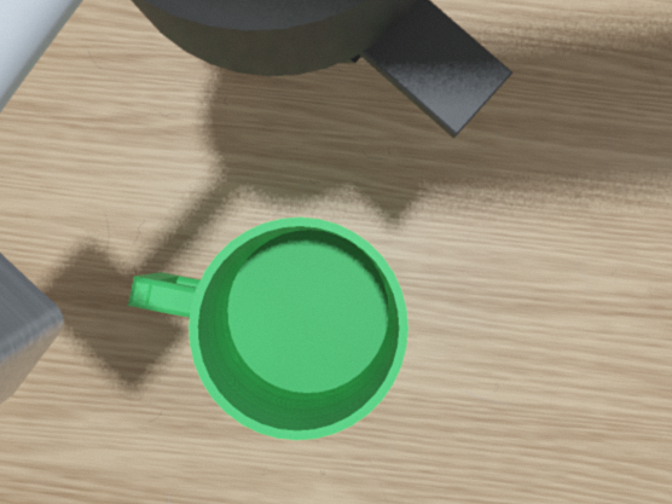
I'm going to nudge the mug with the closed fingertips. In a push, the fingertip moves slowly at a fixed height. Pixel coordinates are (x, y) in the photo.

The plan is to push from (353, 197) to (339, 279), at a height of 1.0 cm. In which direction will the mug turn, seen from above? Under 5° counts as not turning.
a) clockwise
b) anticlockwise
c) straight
a
